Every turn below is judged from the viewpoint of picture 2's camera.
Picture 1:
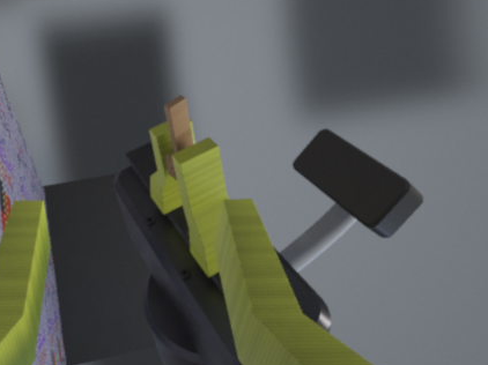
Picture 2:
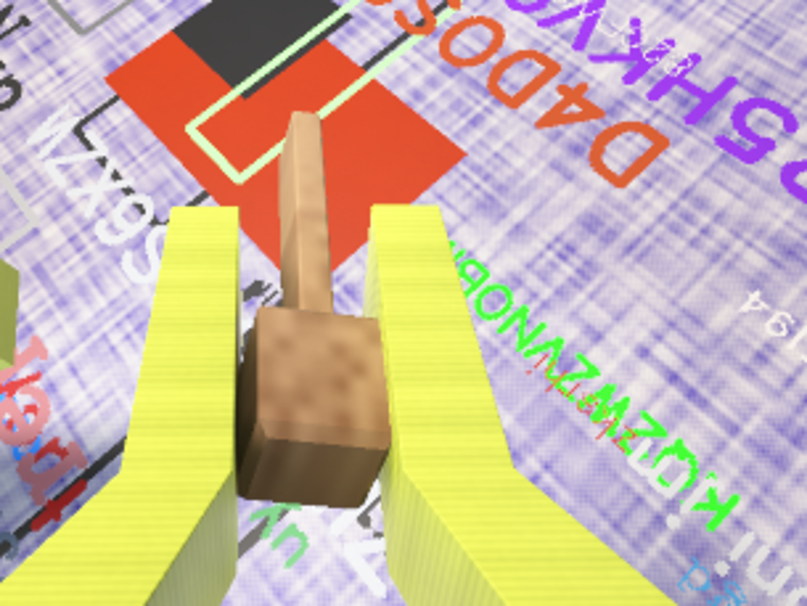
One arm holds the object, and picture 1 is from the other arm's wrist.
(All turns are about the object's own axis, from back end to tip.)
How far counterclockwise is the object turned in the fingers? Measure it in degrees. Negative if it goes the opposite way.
-11
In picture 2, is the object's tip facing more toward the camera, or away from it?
Away
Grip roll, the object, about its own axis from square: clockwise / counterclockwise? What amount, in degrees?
11° clockwise
